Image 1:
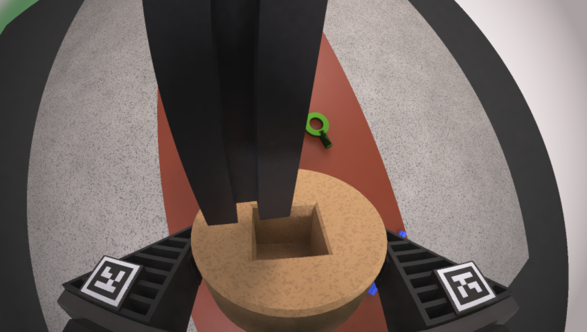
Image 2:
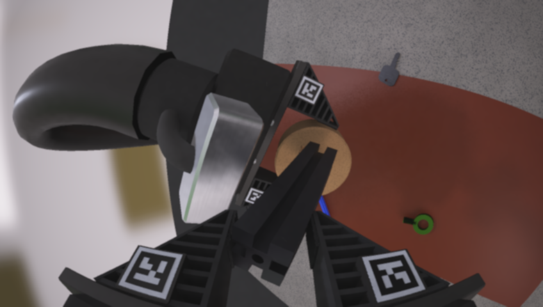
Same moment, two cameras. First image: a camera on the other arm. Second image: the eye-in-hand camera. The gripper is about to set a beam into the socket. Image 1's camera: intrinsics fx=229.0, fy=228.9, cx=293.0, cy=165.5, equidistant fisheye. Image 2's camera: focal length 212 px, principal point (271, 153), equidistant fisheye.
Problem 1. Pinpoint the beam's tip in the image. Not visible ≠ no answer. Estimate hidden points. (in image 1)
(244, 188)
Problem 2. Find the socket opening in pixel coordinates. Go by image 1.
(287, 227)
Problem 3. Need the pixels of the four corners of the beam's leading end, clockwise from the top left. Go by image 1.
(208, 163), (275, 157), (289, 216), (207, 225)
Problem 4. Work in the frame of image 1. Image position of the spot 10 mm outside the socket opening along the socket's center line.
(287, 202)
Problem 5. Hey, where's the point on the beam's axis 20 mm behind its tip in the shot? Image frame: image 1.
(239, 128)
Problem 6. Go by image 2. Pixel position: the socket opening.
(310, 162)
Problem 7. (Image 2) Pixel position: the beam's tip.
(320, 158)
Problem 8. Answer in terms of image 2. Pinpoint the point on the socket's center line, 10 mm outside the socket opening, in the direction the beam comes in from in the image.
(310, 168)
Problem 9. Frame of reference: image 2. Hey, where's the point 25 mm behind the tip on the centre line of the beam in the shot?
(311, 172)
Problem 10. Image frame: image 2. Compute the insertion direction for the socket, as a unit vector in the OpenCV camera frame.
[0.11, -0.39, 0.91]
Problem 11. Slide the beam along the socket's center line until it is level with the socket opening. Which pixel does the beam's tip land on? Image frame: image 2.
(318, 151)
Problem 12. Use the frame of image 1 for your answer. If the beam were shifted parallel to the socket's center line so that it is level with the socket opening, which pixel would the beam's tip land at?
(249, 223)
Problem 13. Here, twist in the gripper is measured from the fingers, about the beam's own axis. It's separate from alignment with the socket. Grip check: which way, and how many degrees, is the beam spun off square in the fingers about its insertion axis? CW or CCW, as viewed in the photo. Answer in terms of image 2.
CW 11°
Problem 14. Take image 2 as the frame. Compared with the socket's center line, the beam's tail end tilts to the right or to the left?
Left
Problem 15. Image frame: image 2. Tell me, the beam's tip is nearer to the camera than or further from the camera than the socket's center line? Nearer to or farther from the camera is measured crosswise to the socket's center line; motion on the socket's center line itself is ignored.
Nearer
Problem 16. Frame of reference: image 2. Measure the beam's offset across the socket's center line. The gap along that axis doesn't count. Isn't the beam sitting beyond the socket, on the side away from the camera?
No
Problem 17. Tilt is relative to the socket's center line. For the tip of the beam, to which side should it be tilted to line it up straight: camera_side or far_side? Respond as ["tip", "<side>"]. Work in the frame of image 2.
["tip", "camera_side"]
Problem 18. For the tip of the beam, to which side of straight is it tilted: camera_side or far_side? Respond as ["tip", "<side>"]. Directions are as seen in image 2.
["tip", "far_side"]
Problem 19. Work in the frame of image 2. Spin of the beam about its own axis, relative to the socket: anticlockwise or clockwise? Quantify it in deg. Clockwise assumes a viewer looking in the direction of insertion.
Anticlockwise, 7 degrees
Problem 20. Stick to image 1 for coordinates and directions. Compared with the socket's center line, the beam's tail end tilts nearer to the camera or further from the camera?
Nearer
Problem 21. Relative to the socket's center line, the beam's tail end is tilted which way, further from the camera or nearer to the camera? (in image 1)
Nearer
